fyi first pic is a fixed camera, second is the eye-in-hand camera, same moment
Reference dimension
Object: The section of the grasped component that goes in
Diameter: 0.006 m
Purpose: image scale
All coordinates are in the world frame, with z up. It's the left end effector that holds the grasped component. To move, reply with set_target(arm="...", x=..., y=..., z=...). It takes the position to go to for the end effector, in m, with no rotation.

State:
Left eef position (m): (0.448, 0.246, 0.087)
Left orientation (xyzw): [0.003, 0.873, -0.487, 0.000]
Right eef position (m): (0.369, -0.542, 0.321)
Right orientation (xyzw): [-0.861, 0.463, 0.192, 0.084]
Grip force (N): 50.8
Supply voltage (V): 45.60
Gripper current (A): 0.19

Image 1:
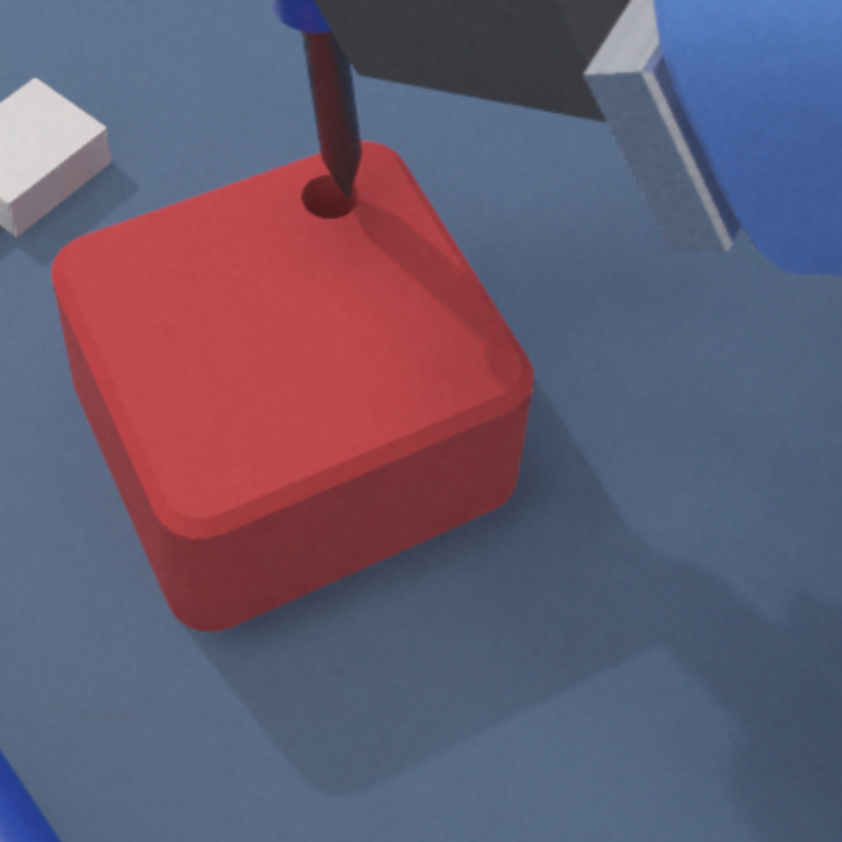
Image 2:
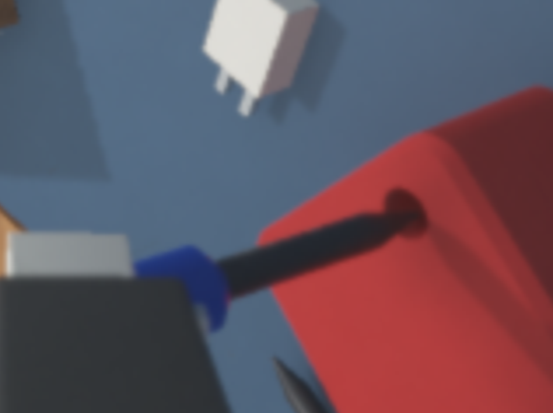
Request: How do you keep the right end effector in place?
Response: set_target(arm="right", x=0.369, y=-0.542, z=0.321)

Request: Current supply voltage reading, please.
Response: 45.60 V
